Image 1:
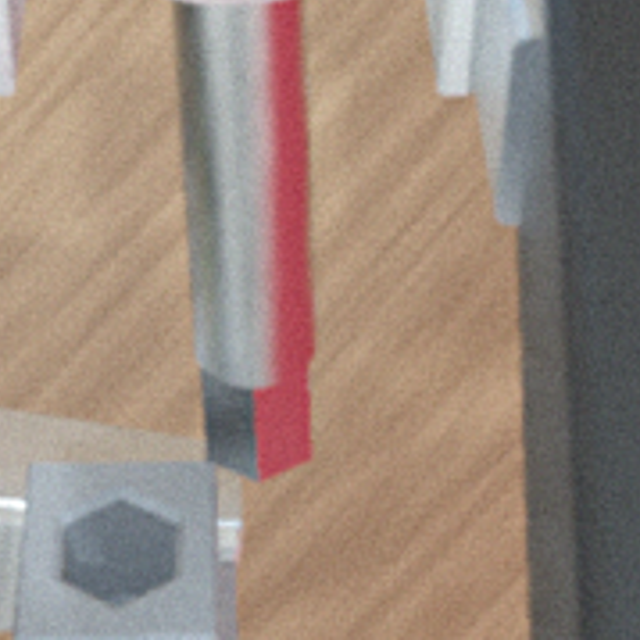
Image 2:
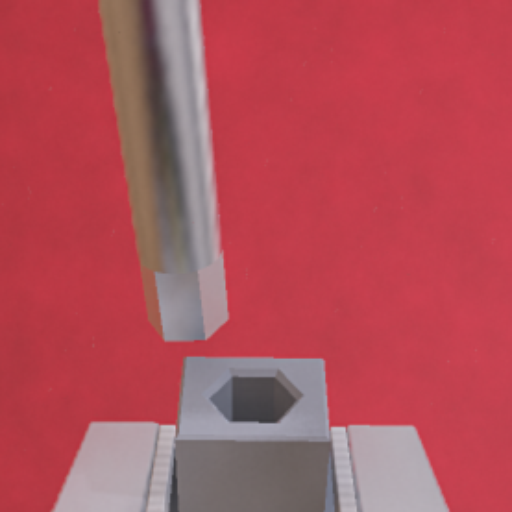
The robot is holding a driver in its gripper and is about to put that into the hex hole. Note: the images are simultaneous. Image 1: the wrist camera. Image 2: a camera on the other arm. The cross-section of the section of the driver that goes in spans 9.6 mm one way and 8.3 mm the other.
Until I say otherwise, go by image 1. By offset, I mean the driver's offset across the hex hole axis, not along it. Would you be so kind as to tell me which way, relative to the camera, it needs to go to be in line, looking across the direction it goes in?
Toward the camera
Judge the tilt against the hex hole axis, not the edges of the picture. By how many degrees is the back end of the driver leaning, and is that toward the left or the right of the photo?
2.3°, toward the left.
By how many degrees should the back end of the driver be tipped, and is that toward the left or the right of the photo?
2.3°, toward the right.
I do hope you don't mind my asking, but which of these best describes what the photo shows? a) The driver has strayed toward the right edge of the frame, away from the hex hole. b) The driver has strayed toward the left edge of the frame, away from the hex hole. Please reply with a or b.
a
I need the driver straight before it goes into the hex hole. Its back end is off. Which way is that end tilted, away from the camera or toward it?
Away from the camera.
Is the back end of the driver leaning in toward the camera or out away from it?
away
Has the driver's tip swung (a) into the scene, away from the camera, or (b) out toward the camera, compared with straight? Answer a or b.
b
